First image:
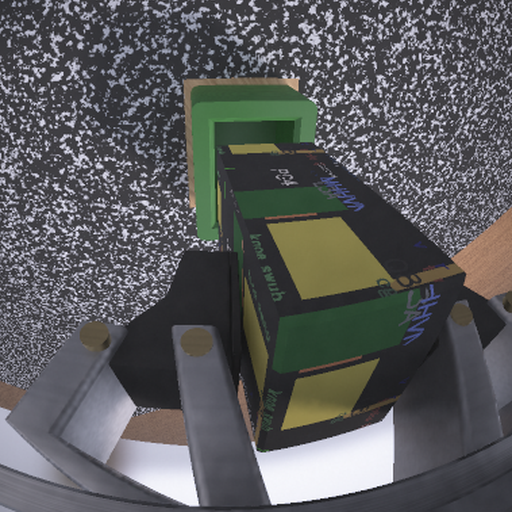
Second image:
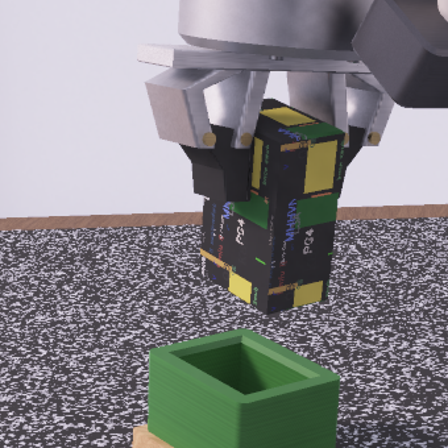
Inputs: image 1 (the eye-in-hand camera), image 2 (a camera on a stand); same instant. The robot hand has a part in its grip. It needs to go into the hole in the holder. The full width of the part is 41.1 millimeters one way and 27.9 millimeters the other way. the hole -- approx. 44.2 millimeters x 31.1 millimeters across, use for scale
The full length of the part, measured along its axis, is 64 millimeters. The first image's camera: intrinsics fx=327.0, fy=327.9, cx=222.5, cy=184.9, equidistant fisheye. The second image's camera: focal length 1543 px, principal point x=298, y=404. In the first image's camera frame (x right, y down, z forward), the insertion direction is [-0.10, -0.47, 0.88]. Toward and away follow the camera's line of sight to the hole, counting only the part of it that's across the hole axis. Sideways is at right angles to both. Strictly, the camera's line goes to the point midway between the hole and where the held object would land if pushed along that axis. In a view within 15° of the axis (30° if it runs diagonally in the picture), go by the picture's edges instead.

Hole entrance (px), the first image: x=254, y=176
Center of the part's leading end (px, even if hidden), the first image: x=262, y=207
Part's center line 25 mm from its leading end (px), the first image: x=286, y=254
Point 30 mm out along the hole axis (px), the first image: x=271, y=218
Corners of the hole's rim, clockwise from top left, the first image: x=214, y=123, x=296, y=122, x=286, y=219, x=216, y=224
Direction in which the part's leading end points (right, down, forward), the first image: [-0.12, -0.40, 0.91]
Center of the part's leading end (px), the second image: x=262, y=287
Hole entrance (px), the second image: x=243, y=363
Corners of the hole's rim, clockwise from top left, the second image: x=175, y=352, x=241, y=337, x=313, y=374, x=246, y=392
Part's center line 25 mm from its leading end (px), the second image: x=267, y=223
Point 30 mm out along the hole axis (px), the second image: x=247, y=287
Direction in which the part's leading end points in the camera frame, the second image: [-0.09, 0.88, 0.46]
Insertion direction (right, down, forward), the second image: [-0.06, 0.92, 0.40]
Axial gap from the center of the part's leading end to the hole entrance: 31.0 mm
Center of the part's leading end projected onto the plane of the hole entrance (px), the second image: x=258, y=366
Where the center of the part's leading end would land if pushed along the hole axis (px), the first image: x=246, y=165
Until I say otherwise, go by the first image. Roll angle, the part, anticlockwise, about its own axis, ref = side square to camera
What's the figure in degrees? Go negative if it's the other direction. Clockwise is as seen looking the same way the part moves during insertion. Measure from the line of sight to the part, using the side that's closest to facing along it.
-26
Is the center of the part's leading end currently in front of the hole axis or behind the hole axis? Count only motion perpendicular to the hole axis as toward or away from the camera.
In front
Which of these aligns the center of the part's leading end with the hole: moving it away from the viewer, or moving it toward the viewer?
Away
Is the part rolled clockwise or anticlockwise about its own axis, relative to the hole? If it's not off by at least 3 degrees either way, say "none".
none
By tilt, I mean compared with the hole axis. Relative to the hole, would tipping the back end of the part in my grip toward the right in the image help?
No
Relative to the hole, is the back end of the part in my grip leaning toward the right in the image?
Yes
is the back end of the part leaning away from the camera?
no
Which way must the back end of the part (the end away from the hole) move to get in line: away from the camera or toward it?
Away from the camera
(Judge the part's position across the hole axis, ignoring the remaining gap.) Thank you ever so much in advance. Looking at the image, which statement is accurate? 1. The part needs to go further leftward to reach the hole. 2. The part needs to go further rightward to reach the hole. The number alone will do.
2
